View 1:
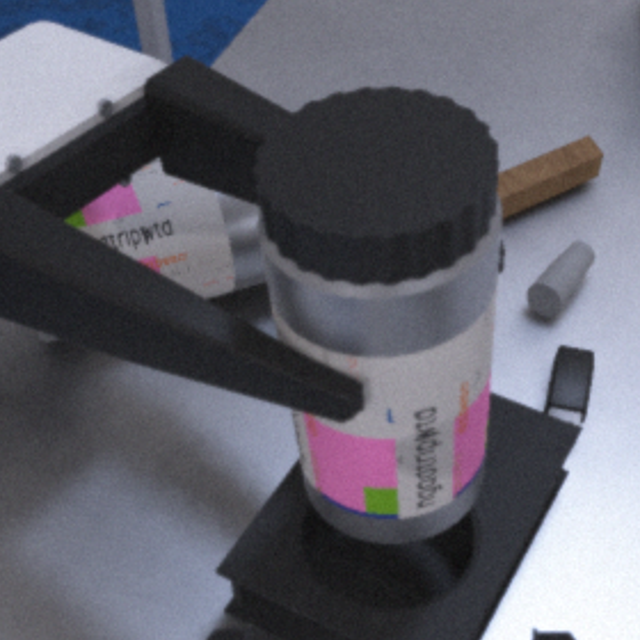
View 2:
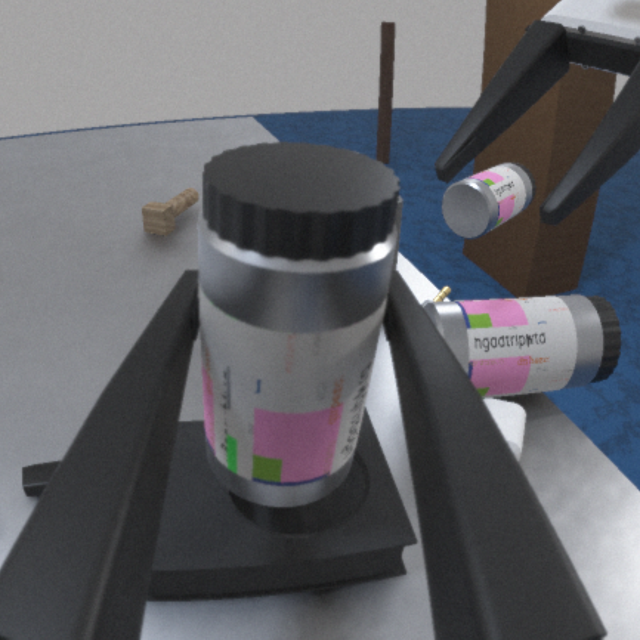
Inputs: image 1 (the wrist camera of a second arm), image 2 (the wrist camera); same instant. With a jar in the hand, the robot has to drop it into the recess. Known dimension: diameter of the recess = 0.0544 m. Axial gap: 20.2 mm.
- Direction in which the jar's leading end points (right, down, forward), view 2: [-0.05, 0.91, 0.42]
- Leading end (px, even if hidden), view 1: (393, 472)
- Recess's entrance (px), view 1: (388, 531)
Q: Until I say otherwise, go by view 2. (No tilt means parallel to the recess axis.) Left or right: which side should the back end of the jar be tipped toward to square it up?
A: Left
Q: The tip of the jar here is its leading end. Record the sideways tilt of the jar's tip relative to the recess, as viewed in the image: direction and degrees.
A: Left, 3.3°
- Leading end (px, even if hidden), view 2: (279, 451)
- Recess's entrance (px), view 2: (296, 477)
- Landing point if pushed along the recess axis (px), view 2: (279, 484)
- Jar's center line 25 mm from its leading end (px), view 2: (283, 404)
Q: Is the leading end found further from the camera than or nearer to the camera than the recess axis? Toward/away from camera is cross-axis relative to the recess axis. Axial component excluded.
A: Nearer
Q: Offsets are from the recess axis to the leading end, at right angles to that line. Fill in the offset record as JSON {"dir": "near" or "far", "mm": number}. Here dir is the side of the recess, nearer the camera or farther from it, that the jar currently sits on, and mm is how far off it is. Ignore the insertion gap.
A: {"dir": "near", "mm": 4}
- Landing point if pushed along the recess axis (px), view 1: (391, 511)
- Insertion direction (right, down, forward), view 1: [-0.02, 0.57, 0.82]
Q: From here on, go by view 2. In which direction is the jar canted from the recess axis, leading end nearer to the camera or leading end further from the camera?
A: Further
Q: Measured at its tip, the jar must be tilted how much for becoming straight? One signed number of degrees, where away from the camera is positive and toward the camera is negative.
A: -2.8°
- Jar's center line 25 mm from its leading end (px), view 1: (390, 417)
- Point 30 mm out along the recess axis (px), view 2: (297, 426)
